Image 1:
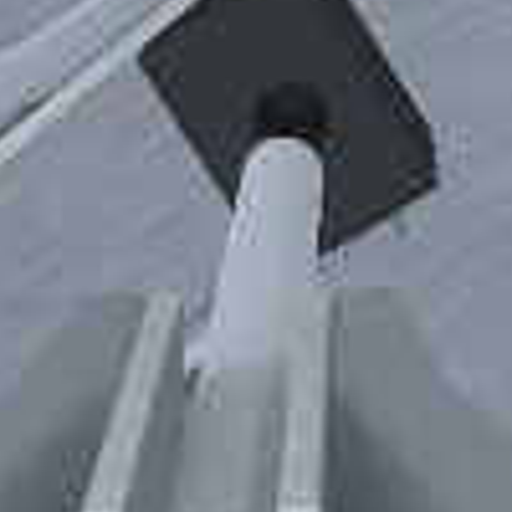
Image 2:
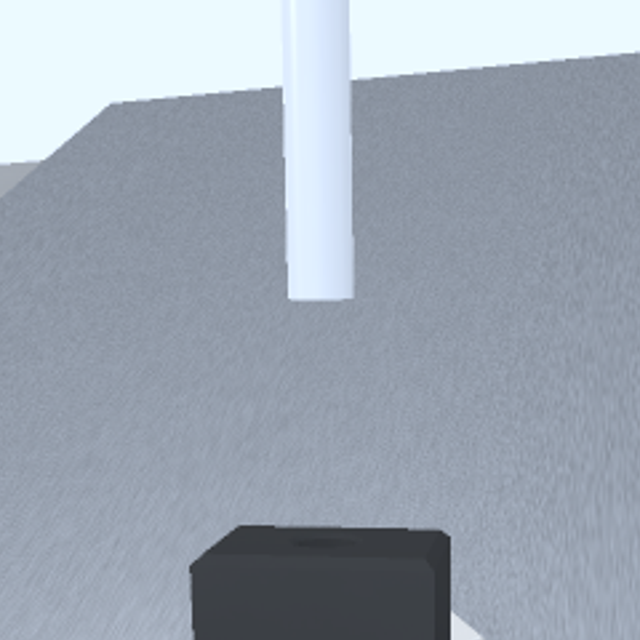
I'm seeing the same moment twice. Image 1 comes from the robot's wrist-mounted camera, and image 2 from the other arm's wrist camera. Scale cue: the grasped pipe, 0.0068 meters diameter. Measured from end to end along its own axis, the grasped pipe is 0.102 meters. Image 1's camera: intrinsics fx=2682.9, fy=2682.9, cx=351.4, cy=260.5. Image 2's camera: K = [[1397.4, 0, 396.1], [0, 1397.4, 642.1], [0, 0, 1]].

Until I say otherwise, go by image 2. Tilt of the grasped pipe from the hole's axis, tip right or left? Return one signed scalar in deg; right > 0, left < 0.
0
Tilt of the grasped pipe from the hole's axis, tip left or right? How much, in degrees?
0°
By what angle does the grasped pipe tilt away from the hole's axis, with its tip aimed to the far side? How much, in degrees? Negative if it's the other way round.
0
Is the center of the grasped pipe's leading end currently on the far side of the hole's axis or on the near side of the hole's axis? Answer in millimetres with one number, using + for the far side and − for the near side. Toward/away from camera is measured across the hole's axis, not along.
0
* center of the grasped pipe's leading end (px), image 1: (282, 176)
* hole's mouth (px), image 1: (290, 122)
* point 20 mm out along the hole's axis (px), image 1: (284, 163)
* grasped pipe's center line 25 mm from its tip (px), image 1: (273, 240)
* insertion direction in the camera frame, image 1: [0.00, -0.23, 0.97]
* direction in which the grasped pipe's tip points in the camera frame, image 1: [0.00, -0.23, 0.97]
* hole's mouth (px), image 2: (325, 540)
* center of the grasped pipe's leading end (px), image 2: (320, 298)
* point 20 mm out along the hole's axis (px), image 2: (321, 353)
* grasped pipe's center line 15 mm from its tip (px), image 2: (317, 146)
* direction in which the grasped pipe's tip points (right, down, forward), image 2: [0.01, 0.96, 0.27]
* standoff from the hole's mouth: 26 mm
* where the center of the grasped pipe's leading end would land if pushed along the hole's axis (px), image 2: (325, 540)
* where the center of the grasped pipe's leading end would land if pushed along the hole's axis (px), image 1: (290, 122)
